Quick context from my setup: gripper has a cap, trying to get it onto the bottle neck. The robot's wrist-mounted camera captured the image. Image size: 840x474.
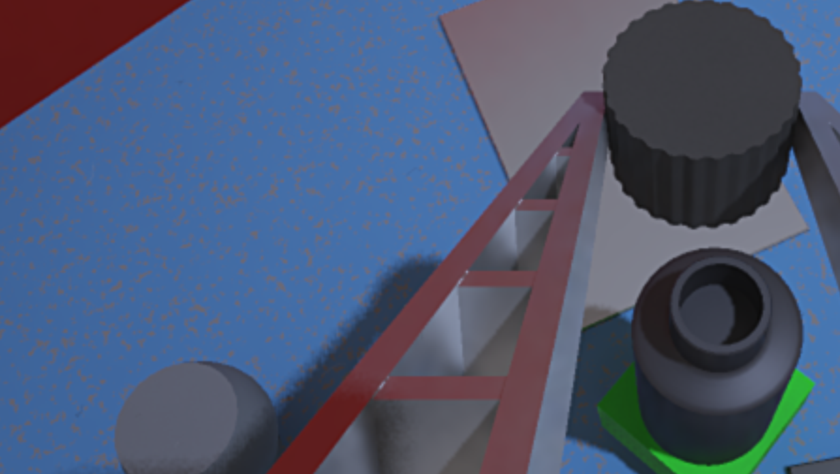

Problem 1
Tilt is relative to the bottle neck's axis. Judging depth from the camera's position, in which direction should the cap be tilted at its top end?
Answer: Toward the camera's position
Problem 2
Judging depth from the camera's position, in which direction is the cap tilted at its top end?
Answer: Away from the camera's position
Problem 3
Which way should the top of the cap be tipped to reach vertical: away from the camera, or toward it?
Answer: toward
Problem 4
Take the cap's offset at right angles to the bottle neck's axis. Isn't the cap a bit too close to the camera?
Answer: No
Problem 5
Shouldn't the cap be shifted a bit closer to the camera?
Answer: Yes
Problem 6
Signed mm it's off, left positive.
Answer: 7.4 mm
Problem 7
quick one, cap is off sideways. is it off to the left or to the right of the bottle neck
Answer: to the left
